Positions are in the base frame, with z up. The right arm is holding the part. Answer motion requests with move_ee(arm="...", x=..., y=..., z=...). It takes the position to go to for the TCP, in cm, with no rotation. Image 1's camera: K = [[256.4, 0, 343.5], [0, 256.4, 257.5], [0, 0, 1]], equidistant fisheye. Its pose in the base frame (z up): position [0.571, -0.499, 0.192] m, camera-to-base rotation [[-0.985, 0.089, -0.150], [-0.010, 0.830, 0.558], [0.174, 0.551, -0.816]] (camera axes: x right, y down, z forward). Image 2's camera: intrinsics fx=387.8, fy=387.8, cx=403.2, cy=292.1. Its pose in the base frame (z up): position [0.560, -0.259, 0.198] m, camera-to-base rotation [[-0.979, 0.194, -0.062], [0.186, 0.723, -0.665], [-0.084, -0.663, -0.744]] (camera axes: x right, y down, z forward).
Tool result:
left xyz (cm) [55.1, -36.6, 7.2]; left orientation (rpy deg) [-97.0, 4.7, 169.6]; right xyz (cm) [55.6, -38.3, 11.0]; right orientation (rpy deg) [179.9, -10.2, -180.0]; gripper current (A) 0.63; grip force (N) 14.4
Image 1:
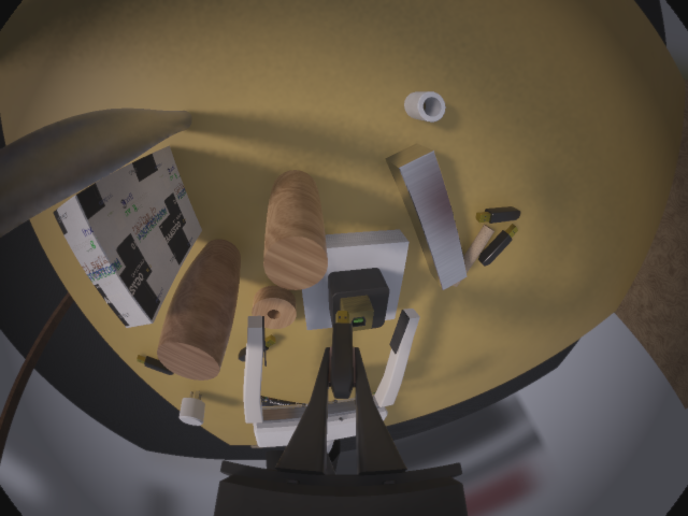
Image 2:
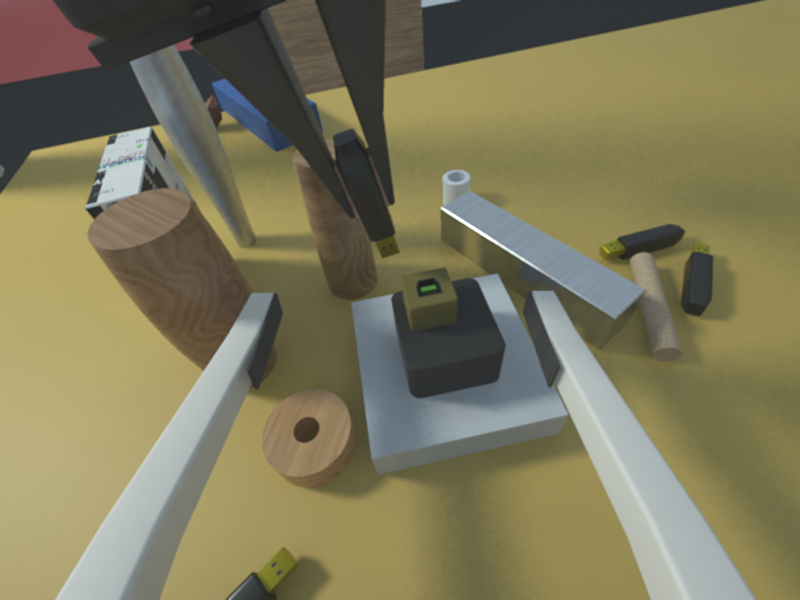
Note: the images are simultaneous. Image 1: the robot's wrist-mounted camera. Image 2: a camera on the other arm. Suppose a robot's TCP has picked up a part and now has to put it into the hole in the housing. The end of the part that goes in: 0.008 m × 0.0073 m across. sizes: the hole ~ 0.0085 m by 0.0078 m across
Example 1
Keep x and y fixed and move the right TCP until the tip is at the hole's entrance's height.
move_ee(arm="right", x=55.6, y=-38.3, z=10.2)
